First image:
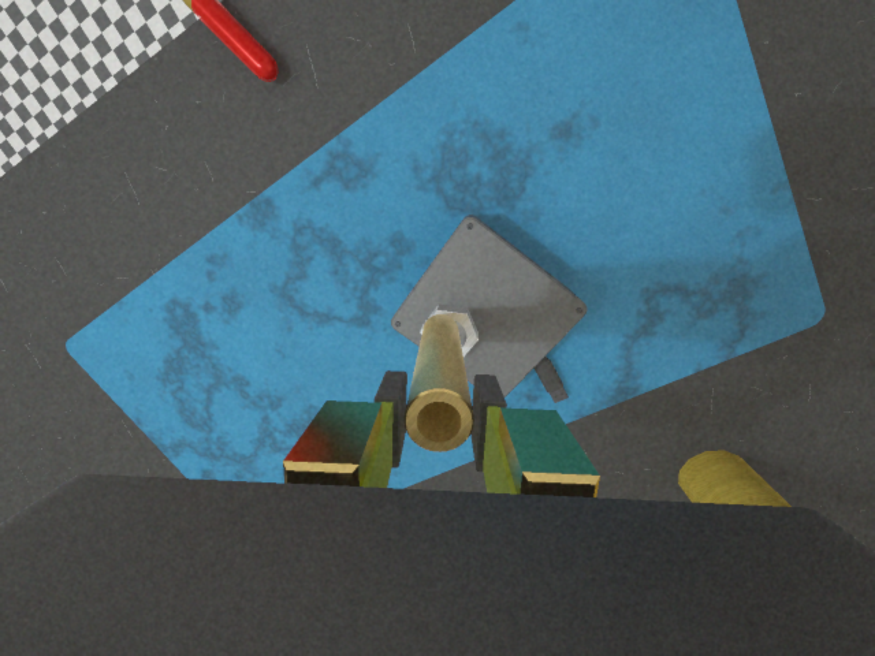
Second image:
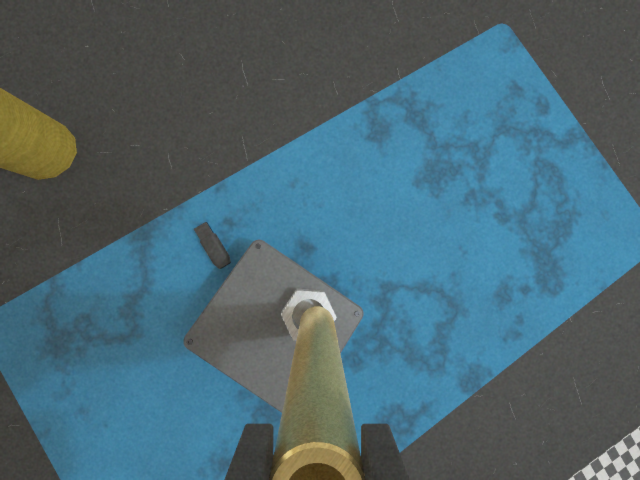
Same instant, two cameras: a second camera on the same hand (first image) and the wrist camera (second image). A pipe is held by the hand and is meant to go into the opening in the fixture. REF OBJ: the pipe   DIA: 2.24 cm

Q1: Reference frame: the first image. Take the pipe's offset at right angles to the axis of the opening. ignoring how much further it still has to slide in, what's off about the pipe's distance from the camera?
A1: it's too close
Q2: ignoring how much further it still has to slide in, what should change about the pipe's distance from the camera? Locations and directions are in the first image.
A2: make it farther
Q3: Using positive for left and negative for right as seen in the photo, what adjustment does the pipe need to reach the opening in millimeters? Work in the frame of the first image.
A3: -6 mm
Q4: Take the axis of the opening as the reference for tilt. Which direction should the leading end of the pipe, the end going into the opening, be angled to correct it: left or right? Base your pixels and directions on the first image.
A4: right
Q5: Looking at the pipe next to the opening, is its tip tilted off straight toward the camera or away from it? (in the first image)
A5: Its tip is tilted off away from the camera.
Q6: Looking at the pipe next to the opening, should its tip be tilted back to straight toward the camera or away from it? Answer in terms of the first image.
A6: Its tip should be tilted back toward the camera.
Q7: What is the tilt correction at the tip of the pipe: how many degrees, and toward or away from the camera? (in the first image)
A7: 7° toward the camera
